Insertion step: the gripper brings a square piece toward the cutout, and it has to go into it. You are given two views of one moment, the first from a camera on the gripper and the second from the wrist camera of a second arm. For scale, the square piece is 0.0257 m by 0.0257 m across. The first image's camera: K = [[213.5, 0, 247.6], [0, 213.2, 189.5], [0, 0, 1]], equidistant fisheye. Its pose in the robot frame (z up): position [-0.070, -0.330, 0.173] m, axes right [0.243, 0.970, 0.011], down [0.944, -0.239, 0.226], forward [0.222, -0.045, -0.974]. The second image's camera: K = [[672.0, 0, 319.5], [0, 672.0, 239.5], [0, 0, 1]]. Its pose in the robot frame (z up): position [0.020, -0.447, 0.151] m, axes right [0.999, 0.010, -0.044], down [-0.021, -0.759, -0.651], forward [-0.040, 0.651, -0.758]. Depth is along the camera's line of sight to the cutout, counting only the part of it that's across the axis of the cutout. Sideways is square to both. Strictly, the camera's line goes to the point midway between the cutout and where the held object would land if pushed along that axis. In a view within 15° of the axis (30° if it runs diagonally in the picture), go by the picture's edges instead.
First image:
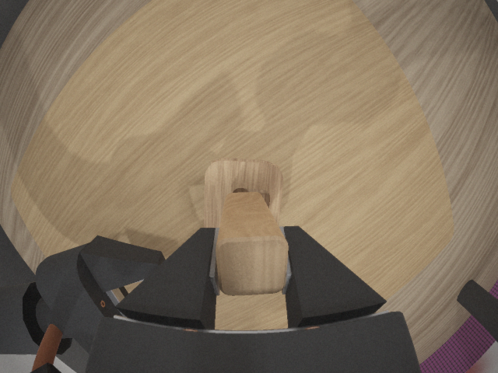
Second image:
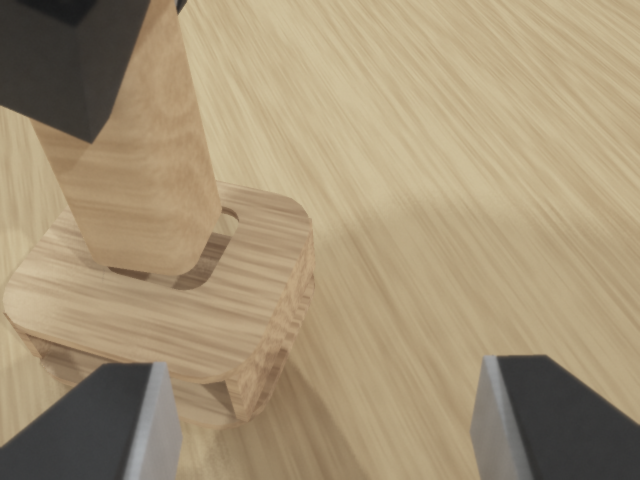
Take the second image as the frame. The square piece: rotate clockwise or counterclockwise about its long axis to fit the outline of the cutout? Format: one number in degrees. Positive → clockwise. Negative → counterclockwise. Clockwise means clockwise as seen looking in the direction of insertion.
5.4

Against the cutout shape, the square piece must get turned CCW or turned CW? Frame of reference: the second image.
CW

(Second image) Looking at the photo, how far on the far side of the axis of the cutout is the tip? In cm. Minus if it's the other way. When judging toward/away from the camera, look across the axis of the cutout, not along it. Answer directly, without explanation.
-0.33

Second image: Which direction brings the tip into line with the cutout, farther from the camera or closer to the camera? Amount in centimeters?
0.33 cm farther

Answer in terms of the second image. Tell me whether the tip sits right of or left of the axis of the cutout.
left

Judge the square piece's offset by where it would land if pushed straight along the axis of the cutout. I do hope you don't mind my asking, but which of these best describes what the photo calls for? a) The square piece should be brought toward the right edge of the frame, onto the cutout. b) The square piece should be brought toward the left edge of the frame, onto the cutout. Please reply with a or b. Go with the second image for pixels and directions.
a

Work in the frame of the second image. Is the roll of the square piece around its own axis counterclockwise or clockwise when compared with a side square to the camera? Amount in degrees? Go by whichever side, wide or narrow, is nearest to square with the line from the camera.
35.6° clockwise

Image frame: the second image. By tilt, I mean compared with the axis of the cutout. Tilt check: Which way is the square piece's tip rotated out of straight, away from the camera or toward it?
The tip is rotated 3.2° toward the camera.

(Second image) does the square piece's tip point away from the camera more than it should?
no
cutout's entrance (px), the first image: x=250, y=207
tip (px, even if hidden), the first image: x=244, y=210
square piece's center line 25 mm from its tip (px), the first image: x=245, y=222
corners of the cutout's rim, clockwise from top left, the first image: x=232, y=187, x=271, y=190, x=267, y=225, x=230, y=223
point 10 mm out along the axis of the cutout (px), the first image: x=250, y=211
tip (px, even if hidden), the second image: x=159, y=233
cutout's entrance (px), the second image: x=173, y=239
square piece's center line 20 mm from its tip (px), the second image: x=137, y=168
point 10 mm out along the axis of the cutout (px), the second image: x=164, y=211
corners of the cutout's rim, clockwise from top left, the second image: x=150, y=190, x=246, y=211, x=199, y=295, x=96, y=268
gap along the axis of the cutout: 0.69 cm
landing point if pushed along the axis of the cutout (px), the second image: x=165, y=252
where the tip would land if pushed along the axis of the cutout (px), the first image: x=244, y=207

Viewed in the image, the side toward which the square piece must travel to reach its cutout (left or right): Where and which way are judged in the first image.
Right
